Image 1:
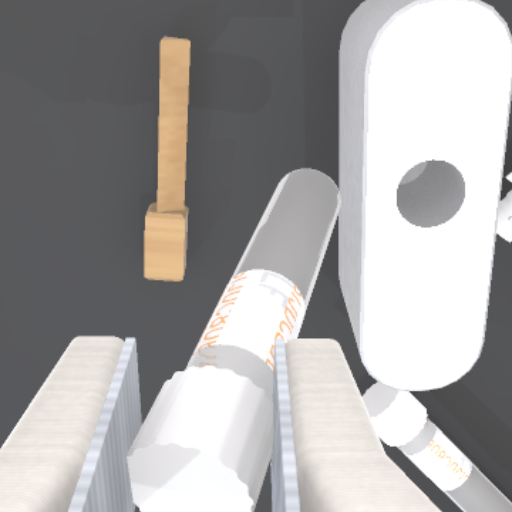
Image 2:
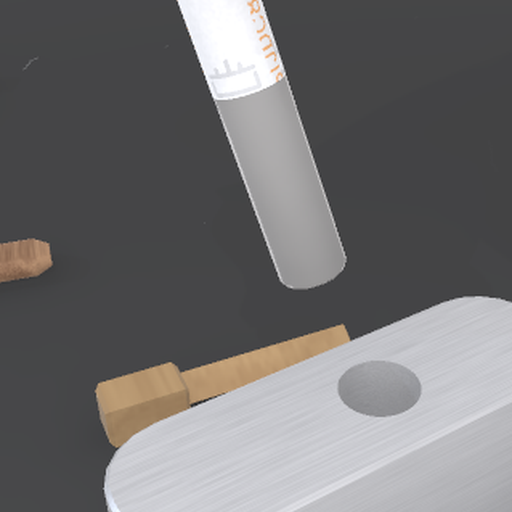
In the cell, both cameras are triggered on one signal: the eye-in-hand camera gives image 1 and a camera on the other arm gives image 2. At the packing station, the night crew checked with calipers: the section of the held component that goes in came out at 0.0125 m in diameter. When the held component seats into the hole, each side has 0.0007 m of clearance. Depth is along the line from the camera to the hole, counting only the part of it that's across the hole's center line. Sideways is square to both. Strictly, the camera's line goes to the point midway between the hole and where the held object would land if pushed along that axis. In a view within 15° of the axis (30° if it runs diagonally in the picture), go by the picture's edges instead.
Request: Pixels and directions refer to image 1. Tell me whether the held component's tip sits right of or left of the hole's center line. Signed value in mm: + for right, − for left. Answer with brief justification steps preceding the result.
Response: Leading end at x=308, y=197, hole at x=430, y=194
Gap along the axis ≈ 7.6 mm
Pushed straight in, it lands at x=306, y=186
Its miss has a component of 106.1 px left
Scale that way ≈ 5.2 px/mm
Offset = 106.1 / 5.2 = 20.4 mm
Final answer: -20.4

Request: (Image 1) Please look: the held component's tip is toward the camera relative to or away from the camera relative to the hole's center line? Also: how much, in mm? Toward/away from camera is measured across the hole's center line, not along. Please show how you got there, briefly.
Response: Image 1: leading end at x=308, y=197, hole at x=430, y=194
Image 2: leading end at x=314, y=272, hole at x=379, y=387
Let g be the gap along the axis, d the offset away from image 1's camera, and s the offset to the right in image 1
s ≈ -20.4 mm
In image 1 it looks -13.9 mm out along the axis: 0.36 g + 0.92 d + 0.18 s = -13.9
In image 2 it looks 20.0 mm out along the axis: 0.75 g - 0.59 d - 0.29 s = 20.0
Solving: g = 7.7 mm, d = -14.1 mm
Final answer: 14.1 mm toward

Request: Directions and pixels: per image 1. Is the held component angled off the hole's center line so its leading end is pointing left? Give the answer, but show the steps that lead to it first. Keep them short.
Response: Leading end at x=308, y=197
50 mm back along its center line: x=240, y=362
If it were straight, that would be at x=337, y=309
The difference has a component of 115.4 px left
At about 7.5 px/mm, that's 115.4 / 7.5 = 15.4 mm
Its rear end leans asin(15.4 / 50) = 18° that way, so its leading end points right
Final answer: no

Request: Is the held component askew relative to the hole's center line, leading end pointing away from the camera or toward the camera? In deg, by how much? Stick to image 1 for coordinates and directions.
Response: 2° toward
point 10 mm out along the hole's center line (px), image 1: x=442, y=209
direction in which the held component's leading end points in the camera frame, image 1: [0.26, -0.60, 0.75]
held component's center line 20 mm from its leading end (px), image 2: x=279, y=172
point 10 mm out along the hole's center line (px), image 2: x=380, y=339
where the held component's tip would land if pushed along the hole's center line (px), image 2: x=315, y=306

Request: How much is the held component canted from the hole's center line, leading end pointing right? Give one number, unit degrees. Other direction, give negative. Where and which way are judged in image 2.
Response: 16

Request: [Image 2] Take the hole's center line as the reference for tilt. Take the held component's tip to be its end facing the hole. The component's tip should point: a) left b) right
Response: a
